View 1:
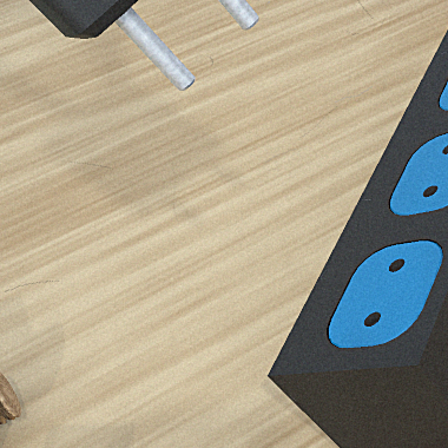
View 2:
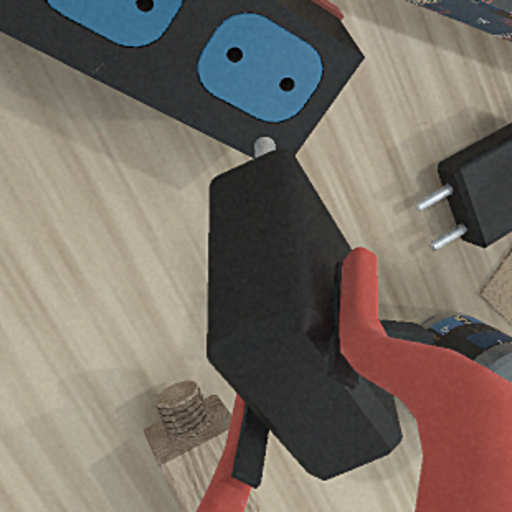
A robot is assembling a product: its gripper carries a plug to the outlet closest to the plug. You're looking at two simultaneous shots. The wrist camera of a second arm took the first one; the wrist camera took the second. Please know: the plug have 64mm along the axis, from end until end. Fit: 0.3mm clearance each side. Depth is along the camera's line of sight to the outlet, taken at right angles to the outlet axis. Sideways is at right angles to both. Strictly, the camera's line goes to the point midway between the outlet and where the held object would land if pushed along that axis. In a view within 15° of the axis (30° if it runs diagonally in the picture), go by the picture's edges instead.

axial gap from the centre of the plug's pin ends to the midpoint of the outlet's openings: 70.0 mm
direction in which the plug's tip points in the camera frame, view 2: [-0.18, -0.54, 0.82]

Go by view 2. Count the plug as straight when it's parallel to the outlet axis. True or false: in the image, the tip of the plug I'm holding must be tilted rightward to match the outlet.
False

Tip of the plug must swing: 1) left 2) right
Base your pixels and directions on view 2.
1
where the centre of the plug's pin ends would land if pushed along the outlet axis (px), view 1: (390, 280)

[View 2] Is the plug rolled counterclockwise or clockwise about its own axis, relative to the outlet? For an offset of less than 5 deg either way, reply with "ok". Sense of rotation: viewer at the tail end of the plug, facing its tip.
clockwise

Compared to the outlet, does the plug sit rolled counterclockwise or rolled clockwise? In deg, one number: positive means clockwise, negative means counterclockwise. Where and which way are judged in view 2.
29

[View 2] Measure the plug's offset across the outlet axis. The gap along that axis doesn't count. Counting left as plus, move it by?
-2.5 mm

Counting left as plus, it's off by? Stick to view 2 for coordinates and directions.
2.5 mm
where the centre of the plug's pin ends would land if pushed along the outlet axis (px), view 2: (250, 63)
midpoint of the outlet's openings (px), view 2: (261, 69)

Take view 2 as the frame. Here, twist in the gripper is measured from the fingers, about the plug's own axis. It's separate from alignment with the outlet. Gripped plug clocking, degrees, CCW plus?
-29°

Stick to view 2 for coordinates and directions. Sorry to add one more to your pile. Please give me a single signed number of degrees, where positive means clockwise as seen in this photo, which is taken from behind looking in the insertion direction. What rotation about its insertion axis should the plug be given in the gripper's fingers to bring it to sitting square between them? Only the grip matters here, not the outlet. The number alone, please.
-29

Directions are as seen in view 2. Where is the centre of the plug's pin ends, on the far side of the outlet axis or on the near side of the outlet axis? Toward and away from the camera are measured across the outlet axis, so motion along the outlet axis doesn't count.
near side

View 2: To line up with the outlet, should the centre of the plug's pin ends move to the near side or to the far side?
far side

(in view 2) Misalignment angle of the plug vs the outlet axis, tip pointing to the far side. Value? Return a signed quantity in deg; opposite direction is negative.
-4
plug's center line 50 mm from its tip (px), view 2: (305, 343)
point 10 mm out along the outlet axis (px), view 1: (364, 265)
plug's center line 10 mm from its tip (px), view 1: (185, 14)
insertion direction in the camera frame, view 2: [-0.25, -0.46, 0.85]
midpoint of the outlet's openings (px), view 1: (384, 291)
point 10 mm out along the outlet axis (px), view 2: (265, 82)
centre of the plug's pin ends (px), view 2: (284, 175)
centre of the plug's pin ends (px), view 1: (220, 54)

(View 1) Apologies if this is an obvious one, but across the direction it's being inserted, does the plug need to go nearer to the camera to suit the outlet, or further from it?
nearer
